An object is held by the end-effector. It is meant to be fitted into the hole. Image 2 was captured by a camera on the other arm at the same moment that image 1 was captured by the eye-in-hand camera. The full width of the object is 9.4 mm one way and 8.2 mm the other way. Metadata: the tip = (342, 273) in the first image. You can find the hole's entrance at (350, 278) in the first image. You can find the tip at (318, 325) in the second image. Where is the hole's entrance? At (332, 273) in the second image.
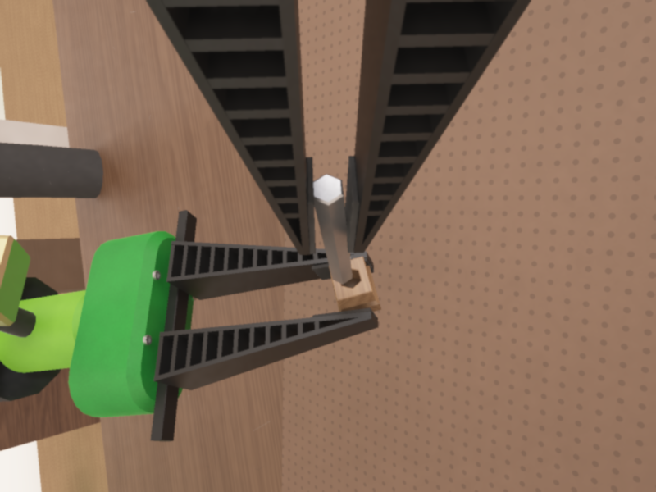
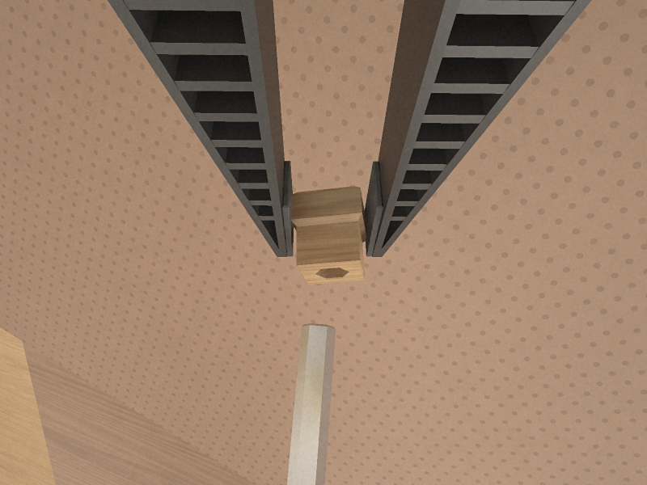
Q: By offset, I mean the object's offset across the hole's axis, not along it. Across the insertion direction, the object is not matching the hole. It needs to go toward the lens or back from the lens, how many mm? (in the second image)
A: Back from the lens, 1 mm.
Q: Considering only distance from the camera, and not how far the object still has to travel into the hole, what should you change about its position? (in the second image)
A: Move it farther from the camera
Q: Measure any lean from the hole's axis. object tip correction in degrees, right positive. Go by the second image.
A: -6
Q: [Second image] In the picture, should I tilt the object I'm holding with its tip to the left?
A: Yes
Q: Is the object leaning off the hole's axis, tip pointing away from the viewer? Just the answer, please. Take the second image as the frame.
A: No
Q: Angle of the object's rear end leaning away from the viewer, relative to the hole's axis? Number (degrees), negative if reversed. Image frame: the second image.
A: 6
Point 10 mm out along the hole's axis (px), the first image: (346, 269)
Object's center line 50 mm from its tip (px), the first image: (333, 226)
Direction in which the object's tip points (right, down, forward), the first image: [0.08, 0.35, 0.93]
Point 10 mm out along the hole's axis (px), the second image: (333, 307)
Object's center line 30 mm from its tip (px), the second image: (309, 443)
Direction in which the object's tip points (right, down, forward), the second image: [0.08, -0.95, 0.30]
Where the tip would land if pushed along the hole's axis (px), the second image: (317, 272)
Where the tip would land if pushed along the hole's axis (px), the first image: (347, 287)
